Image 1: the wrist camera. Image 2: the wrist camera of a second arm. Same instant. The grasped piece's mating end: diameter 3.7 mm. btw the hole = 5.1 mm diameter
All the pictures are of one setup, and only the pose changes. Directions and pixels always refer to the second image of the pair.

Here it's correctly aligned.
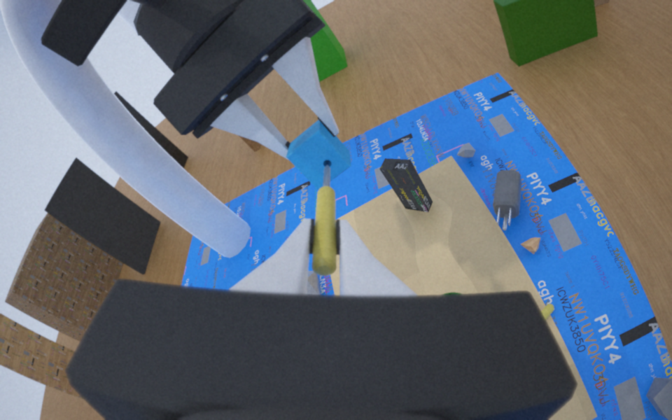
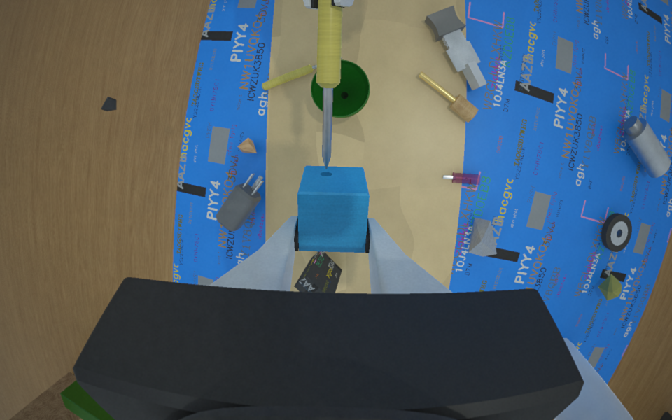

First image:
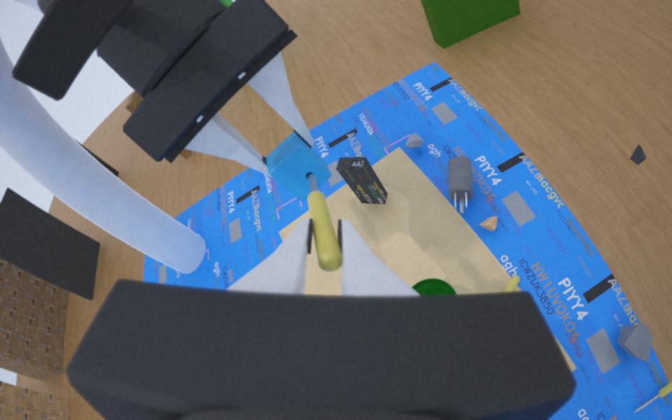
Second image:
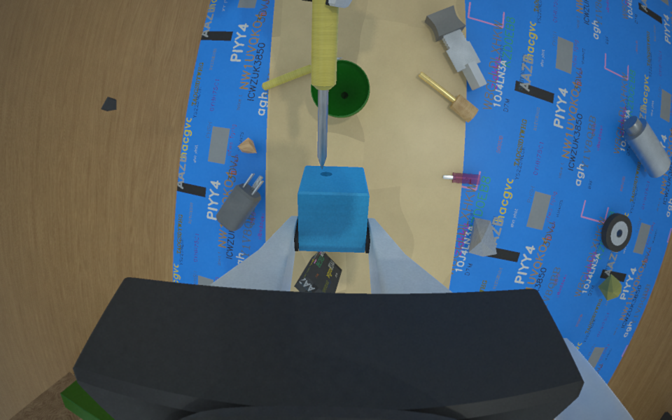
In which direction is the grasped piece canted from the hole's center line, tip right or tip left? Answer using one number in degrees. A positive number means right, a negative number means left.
0
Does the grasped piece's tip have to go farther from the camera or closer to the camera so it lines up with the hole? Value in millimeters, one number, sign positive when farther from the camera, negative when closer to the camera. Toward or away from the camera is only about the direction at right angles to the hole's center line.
1.5
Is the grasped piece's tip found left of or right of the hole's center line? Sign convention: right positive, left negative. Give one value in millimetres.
-1.8
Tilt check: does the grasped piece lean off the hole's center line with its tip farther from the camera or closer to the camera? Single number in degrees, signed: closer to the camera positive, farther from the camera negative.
-8

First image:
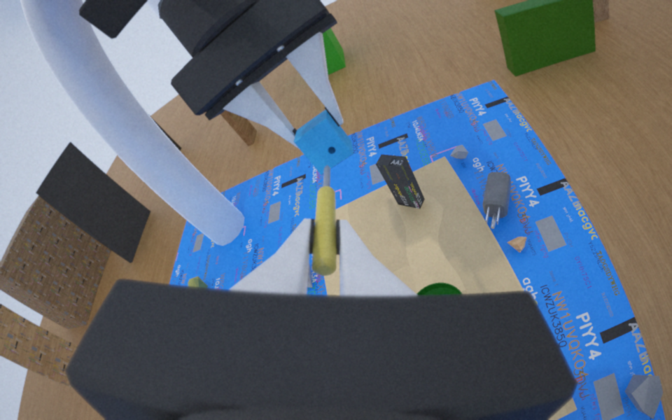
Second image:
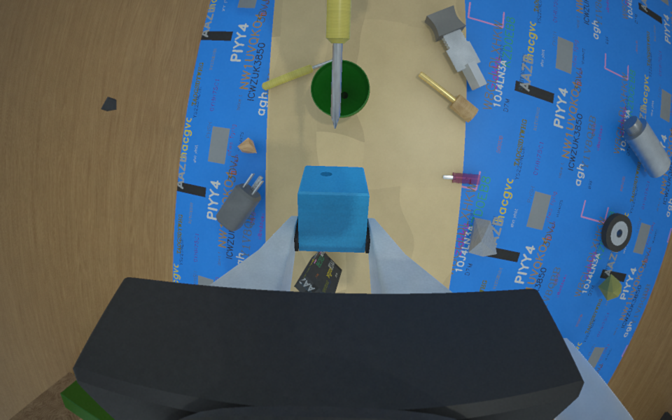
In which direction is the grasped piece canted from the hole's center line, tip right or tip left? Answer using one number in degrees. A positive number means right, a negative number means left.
0
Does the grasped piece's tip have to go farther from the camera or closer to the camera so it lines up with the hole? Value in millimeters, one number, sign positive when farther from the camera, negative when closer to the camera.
0.1
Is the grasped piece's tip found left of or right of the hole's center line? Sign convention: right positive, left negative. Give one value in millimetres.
3.1
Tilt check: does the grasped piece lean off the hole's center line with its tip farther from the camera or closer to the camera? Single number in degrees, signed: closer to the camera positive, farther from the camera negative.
0

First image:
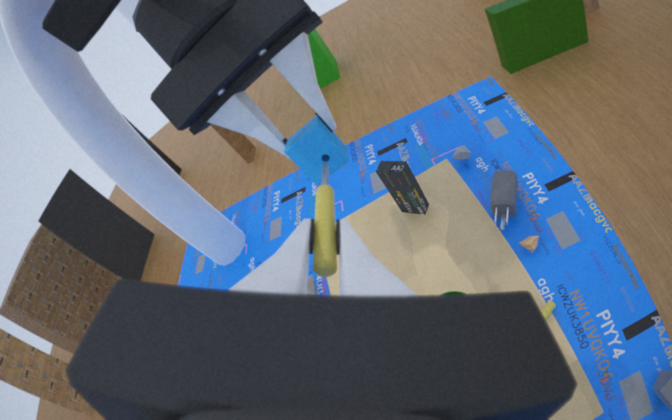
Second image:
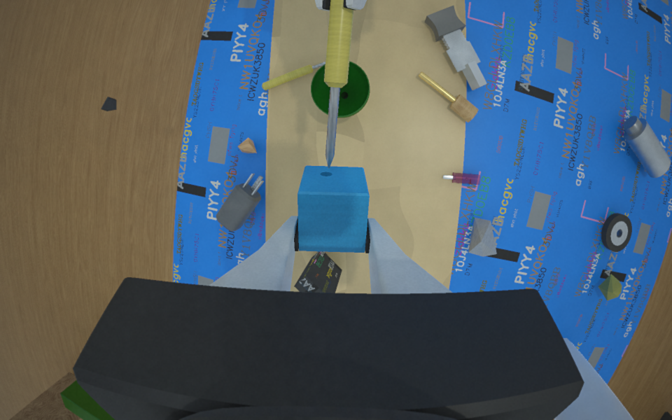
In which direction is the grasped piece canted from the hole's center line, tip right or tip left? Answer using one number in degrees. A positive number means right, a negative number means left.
-3
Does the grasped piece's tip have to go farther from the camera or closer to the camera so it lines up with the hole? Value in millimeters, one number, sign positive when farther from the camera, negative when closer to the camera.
-1.0
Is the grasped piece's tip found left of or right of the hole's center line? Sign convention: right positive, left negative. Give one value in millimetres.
1.0
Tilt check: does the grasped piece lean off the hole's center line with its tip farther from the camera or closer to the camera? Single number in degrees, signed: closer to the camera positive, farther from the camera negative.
3
